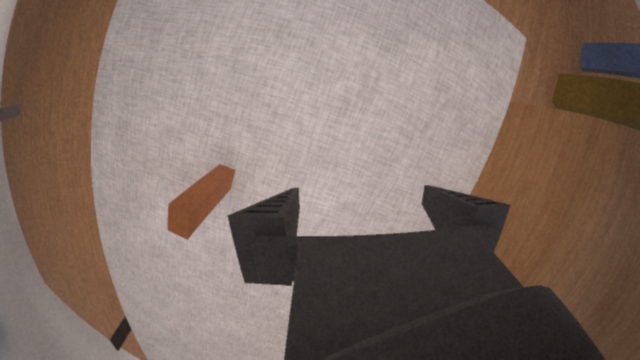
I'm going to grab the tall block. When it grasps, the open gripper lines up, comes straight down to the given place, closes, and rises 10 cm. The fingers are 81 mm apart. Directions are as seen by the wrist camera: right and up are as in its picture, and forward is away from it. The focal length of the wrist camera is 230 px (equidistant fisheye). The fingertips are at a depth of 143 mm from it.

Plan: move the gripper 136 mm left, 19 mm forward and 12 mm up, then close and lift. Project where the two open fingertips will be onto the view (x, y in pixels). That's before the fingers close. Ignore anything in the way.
[148, 179] and [228, 177]

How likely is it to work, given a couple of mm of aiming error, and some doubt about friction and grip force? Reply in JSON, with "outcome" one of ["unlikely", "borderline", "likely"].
{"outcome": "unlikely"}

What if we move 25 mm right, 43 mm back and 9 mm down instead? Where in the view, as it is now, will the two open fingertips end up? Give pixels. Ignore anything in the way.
[347, 225] and [492, 214]

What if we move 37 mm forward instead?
[303, 194] and [403, 191]

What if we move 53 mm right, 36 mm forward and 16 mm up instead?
[371, 174] and [457, 173]

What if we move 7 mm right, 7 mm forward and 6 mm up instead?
[310, 187] and [427, 185]

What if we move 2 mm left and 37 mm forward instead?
[301, 194] and [401, 192]

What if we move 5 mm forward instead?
[300, 197] and [419, 194]

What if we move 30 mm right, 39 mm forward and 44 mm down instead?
[341, 247] and [432, 241]

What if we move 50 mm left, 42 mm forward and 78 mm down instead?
[249, 280] and [341, 282]
